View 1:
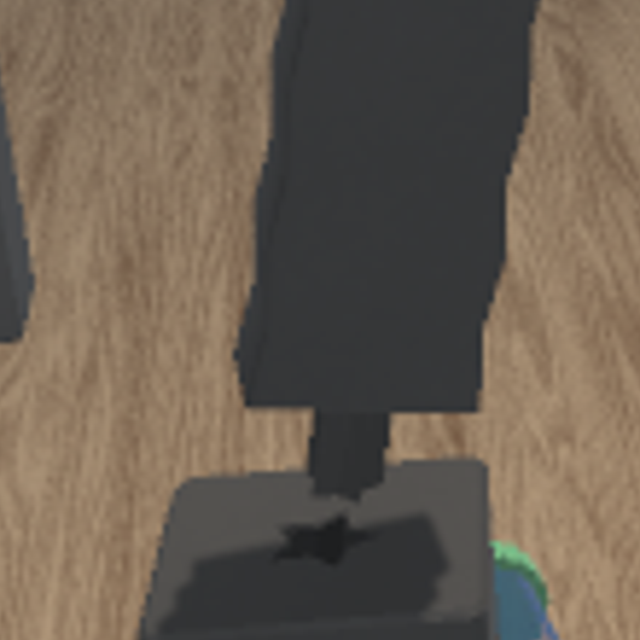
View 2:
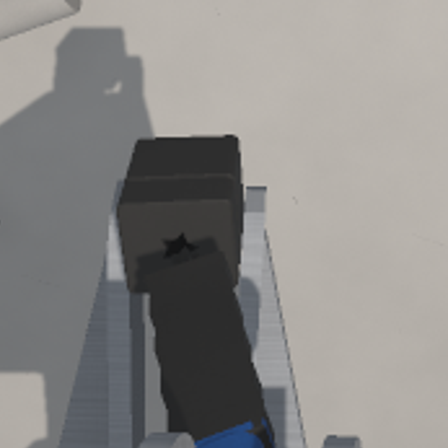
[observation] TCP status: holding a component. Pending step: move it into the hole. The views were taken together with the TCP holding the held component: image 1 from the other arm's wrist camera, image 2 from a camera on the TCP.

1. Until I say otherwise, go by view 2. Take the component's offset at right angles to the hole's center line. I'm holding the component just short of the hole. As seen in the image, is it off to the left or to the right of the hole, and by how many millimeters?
To the right, 1.2 mm

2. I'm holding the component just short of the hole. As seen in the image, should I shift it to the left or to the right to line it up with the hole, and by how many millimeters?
To the left, 1.2 mm

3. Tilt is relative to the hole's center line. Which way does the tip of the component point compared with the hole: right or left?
Left

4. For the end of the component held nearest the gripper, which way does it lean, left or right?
right

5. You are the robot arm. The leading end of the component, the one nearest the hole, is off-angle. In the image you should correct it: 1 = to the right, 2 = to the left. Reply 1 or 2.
1
